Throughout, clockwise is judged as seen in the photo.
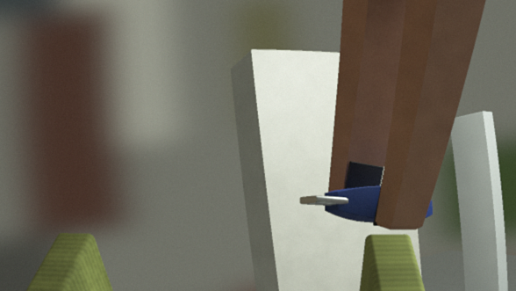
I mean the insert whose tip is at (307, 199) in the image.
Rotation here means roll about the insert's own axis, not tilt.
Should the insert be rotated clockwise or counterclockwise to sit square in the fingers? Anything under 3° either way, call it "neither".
clockwise
